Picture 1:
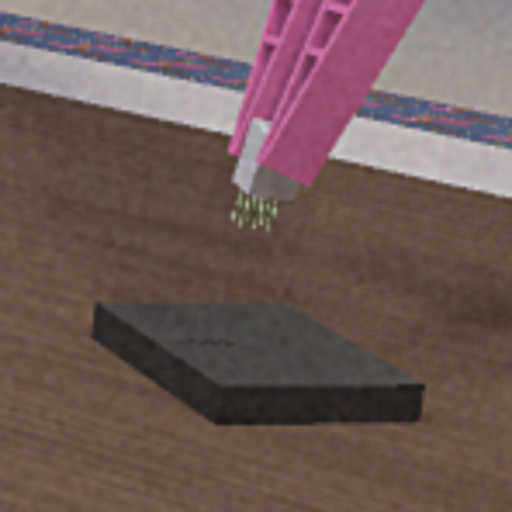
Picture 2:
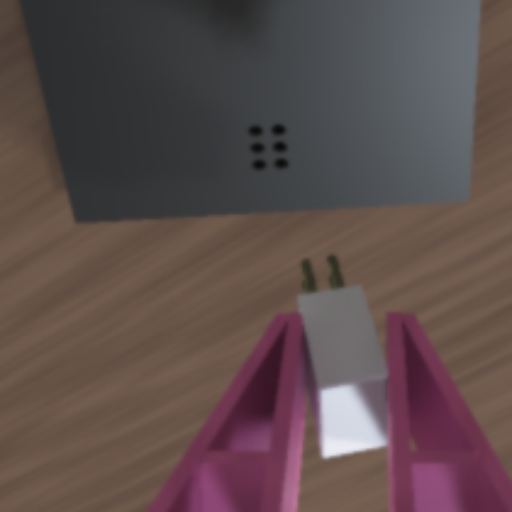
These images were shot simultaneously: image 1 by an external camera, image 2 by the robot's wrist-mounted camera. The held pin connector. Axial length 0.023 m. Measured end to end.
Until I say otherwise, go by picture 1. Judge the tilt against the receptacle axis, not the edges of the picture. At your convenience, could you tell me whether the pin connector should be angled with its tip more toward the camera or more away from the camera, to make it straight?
Toward

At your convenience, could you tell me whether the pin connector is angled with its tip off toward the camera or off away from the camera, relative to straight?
Away

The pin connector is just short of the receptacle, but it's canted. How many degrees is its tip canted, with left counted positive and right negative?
+10°

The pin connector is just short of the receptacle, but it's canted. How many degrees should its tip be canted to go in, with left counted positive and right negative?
-10°

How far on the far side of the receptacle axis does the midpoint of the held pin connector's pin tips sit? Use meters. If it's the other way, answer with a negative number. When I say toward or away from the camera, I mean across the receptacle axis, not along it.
-0.0055

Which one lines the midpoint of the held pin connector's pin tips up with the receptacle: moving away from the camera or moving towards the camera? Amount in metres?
0.0055 m away
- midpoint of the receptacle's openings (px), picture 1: (212, 342)
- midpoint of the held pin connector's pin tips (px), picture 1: (252, 224)
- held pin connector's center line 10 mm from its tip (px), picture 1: (265, 182)
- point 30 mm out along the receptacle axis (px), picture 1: (230, 211)
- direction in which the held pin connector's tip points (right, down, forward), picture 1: [-0.28, 0.92, 0.28]
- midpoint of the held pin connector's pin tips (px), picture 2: (319, 281)
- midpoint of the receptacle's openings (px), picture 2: (268, 148)
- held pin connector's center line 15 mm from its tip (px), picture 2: (341, 366)
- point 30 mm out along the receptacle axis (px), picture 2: (265, 299)
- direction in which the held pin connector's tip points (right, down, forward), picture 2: [-0.21, -0.46, 0.86]
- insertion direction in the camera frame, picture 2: [-0.06, -0.57, 0.82]
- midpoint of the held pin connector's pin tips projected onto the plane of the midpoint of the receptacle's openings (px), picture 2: (315, 136)
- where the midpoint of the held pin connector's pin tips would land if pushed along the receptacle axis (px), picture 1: (234, 351)

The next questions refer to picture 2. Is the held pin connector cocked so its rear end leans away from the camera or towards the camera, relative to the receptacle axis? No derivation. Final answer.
towards

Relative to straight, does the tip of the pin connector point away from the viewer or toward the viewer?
away

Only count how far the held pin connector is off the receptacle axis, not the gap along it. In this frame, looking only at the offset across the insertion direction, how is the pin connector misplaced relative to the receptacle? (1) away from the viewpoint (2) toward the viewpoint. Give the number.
2

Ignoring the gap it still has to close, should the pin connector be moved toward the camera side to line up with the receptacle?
No
